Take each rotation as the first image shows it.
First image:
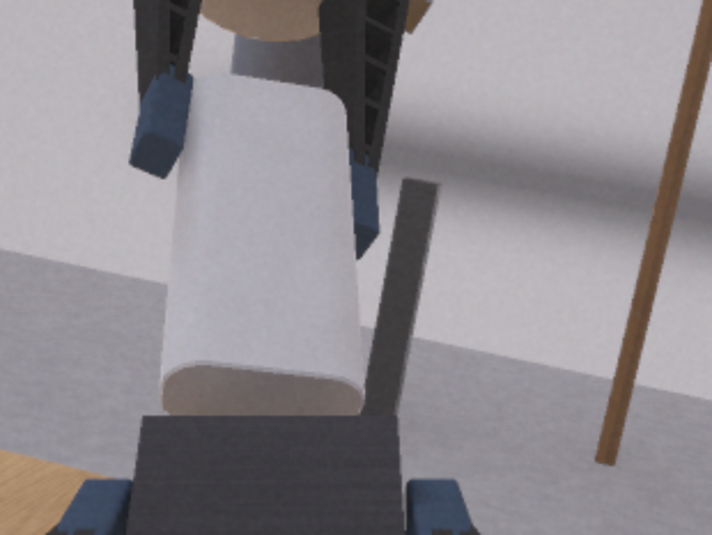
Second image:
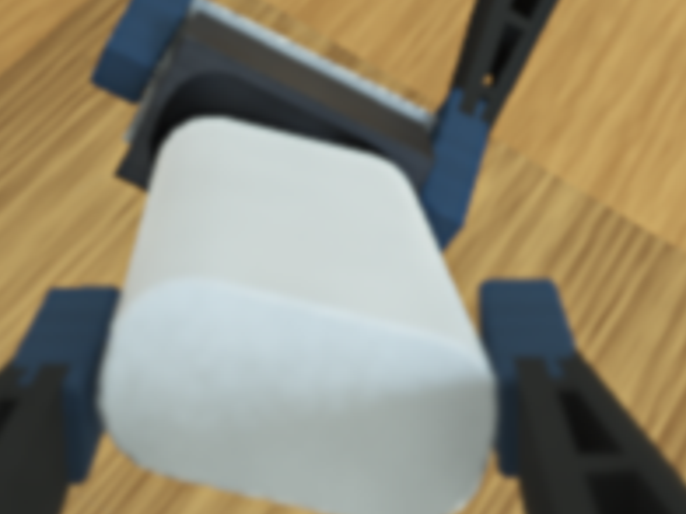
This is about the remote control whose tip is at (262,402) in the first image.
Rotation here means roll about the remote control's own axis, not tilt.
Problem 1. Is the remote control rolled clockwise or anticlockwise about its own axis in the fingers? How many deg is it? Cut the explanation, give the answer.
16° anticlockwise
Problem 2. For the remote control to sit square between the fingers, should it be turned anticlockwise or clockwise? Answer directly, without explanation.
Clockwise
